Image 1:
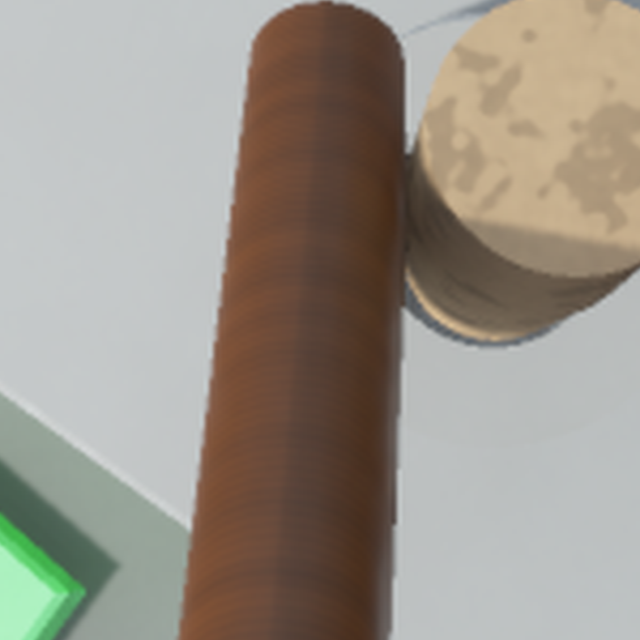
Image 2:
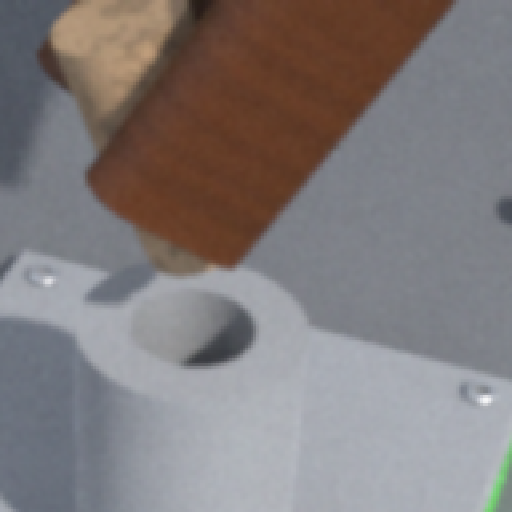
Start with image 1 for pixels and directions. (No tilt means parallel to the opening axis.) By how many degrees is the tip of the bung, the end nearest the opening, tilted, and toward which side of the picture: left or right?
8° to the left

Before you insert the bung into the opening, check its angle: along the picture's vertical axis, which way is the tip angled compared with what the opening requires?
Down

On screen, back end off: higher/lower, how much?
Higher, 17°
